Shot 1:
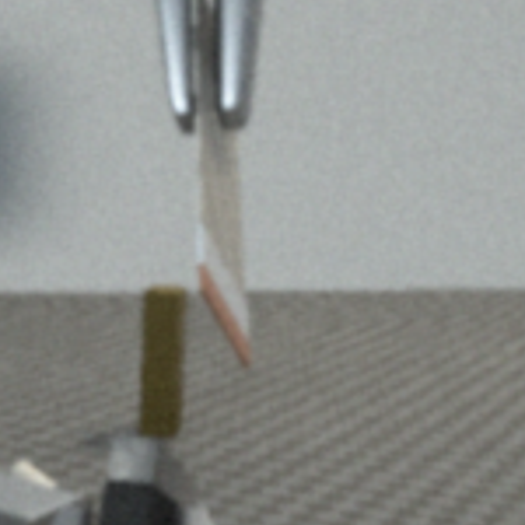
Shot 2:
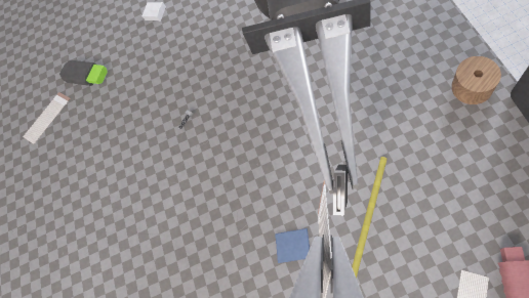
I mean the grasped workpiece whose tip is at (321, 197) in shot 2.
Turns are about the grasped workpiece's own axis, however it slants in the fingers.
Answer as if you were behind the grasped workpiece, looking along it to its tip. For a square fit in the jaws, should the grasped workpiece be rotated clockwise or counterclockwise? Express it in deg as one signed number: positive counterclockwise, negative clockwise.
9.0
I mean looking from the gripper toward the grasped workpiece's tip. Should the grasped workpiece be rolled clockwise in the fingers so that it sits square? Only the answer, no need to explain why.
no
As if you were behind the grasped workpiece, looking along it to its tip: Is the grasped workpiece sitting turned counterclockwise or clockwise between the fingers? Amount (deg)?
9.0° clockwise
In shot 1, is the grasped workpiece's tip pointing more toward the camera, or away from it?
toward
